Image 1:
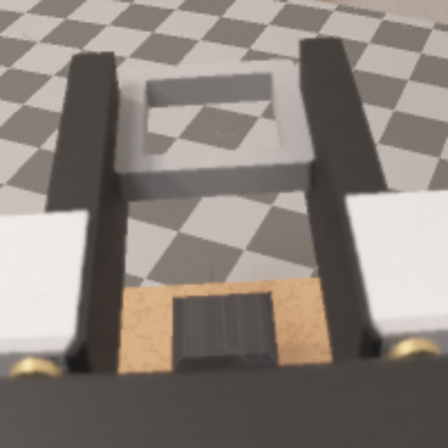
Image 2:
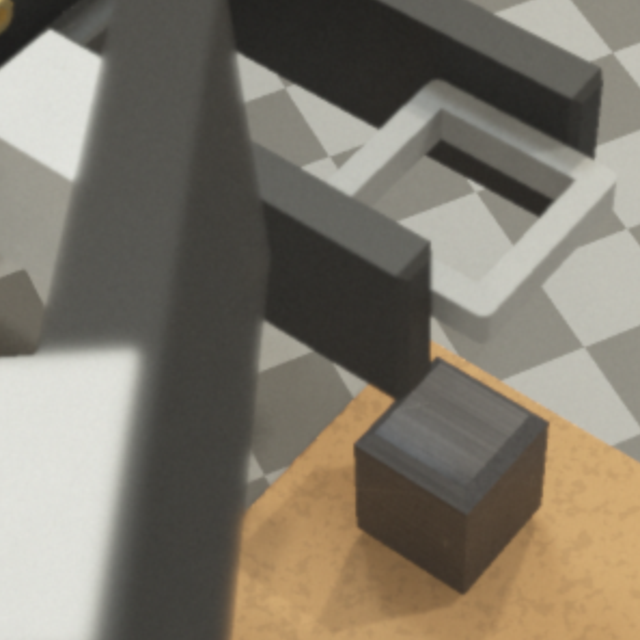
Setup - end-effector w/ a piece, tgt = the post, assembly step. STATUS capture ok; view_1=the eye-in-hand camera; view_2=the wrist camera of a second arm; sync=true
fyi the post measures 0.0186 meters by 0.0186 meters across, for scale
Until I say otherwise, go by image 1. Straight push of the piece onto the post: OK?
Yes. It's lined up and straight, so push it straight on.
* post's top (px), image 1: (223, 324)
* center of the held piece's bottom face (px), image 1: (212, 140)
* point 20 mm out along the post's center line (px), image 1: (219, 240)
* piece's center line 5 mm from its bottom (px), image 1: (210, 112)
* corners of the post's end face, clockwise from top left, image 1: (182, 296), (261, 292), (267, 353), (182, 357)
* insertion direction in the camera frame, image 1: [0.12, 0.74, 0.66]
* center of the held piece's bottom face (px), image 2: (458, 222)
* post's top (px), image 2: (451, 424)
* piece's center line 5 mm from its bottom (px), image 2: (459, 193)
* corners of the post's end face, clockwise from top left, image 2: (440, 362), (529, 415), (463, 488), (374, 432)
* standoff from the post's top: 39.8 mm
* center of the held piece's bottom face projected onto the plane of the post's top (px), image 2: (452, 424)
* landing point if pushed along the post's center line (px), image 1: (223, 323)
